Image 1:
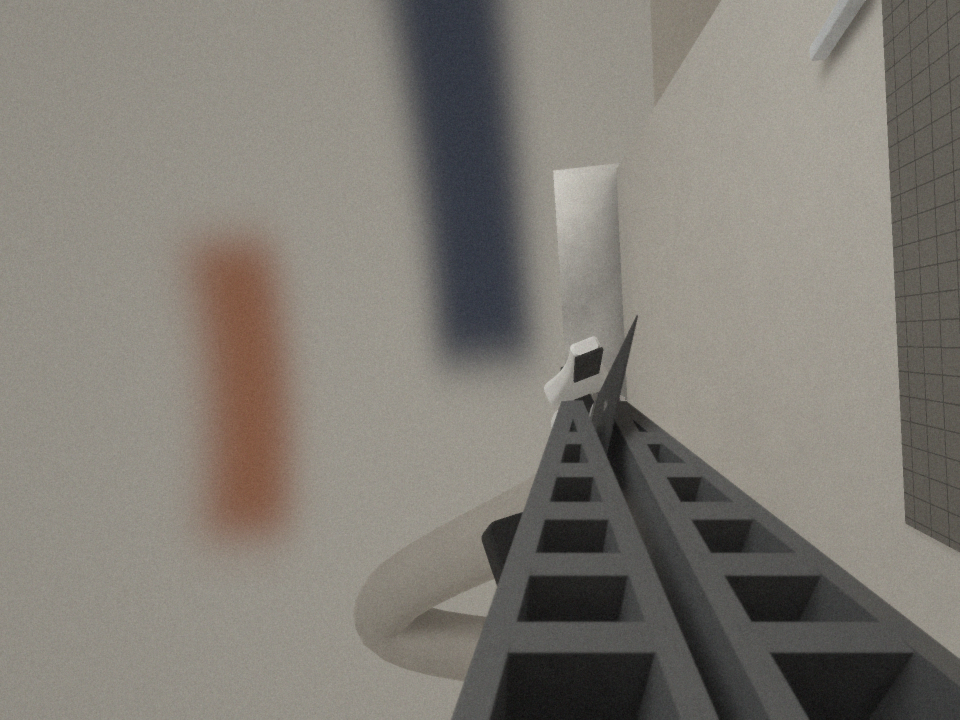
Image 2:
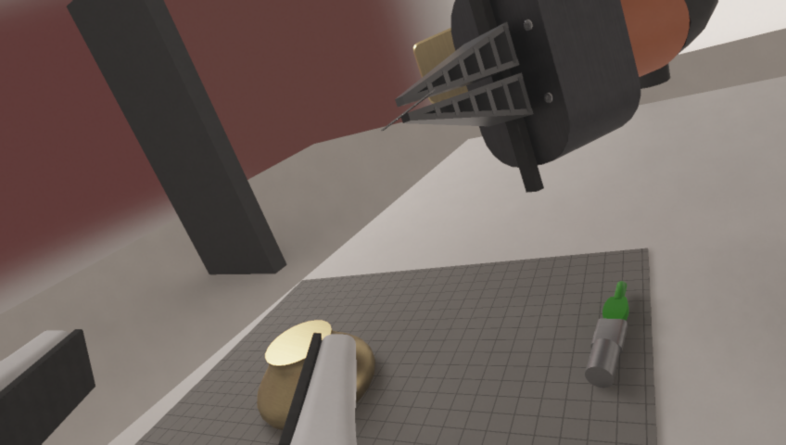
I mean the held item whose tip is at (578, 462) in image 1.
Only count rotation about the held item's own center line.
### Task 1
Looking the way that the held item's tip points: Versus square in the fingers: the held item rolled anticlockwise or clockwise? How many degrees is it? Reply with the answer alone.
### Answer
17° clockwise

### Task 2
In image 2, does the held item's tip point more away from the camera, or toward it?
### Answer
toward

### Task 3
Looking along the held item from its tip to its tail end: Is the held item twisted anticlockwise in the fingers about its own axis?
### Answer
yes
